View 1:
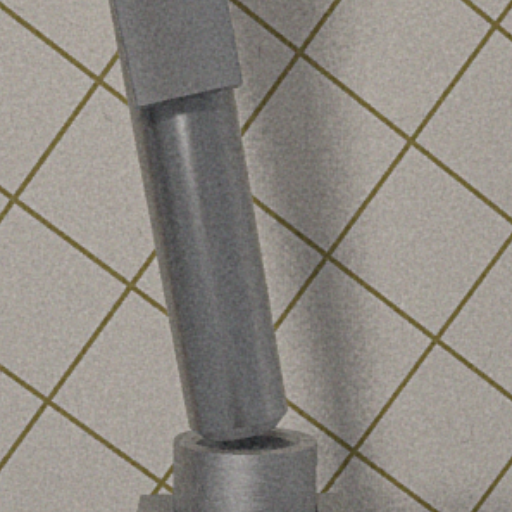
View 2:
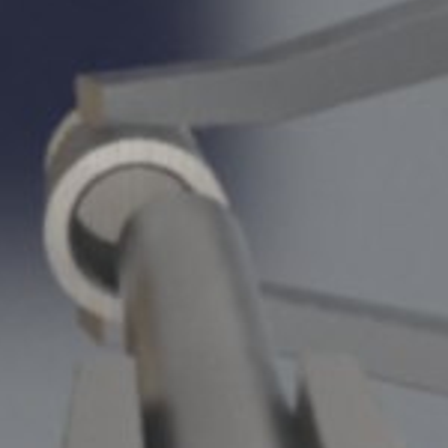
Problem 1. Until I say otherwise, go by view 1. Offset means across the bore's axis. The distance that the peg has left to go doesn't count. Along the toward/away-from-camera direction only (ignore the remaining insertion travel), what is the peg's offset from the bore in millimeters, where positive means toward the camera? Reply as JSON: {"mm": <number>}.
{"mm": 5}

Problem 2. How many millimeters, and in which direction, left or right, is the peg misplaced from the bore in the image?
1 mm, left

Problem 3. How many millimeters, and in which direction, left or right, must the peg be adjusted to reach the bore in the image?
1 mm, right

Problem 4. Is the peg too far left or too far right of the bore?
left

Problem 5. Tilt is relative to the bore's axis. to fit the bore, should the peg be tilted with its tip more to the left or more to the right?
left
